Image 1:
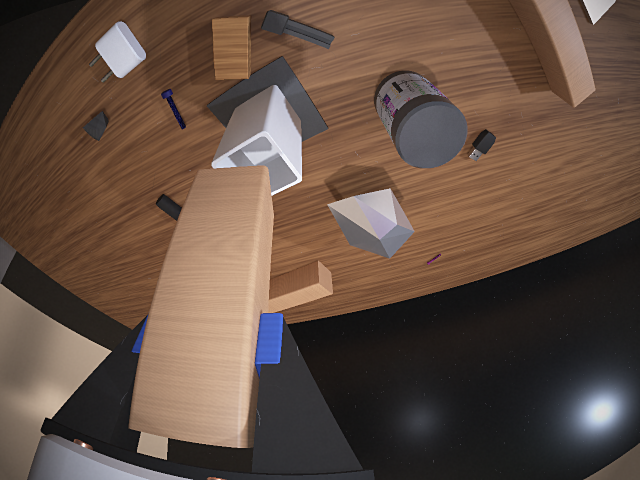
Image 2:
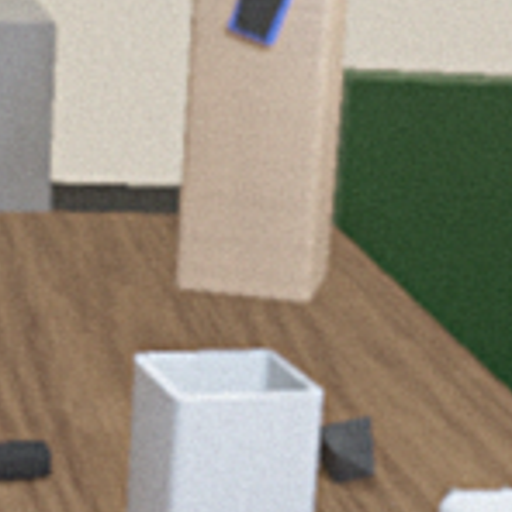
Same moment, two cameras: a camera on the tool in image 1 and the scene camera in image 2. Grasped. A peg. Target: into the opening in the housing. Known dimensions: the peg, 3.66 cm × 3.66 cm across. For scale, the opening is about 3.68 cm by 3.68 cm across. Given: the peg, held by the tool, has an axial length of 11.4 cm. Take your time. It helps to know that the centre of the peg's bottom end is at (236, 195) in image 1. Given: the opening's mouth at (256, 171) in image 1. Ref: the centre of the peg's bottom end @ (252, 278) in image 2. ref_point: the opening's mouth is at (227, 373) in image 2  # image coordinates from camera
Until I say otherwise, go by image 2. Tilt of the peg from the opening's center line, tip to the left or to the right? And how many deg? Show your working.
Tip at (252, 278)
50 mm back along its center line: (265, 98)
If it were straight, that would be at (265, 98)
The difference has a component of 0.0 px to the right
At about 3.74 px/mm, that's 0.0 / 3.74 = 0.0 mm
Its rear end leans asin(0.0 / 50) = 0° that way
=> 0°
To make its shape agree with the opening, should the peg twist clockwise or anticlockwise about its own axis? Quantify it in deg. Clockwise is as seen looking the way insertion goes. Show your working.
Across its tip, its midline runs from (186, 272) to (318, 285)
Matched to the opening, that would run from (188, 280) to (314, 277)
So it's rolled about 30° clockwise
=> anticlockwise, 30°
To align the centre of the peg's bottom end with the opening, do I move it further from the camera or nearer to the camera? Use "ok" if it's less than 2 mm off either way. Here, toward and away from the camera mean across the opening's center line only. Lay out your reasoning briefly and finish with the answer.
Image 2: tip at (252, 278), opening at (227, 373)
Image 1: tip at (236, 195), opening at (256, 171)
Let g be the gap along the axis, d the offset away from image 2's camera, and s the offset to the right in image 2
s ≈ 5.1 mm
In image 2 it looks 26.4 mm out along the axis: 0.96 g + 0.28 d = 26.4
In image 1 it looks -8.2 mm across the axis (right is positive): -0.91 d - 0.41 s = -8.2
Solving: g = 25.5 mm, d = 6.7 mm
=> nearer
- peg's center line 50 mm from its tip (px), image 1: (220, 277)
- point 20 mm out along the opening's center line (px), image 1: (252, 193)
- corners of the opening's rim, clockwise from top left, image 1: (214, 165), (264, 134), (298, 179), (251, 202)
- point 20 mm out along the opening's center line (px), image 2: (232, 303)
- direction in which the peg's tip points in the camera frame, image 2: [-0.07, 0.96, 0.25]
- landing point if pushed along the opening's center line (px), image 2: (246, 367)
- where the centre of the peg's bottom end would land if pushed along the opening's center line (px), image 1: (243, 167)
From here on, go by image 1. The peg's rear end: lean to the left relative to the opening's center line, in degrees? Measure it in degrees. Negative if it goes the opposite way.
0
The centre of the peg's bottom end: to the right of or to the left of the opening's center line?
left
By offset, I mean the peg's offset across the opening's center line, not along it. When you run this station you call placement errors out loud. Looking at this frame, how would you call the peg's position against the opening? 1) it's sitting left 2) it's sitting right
1
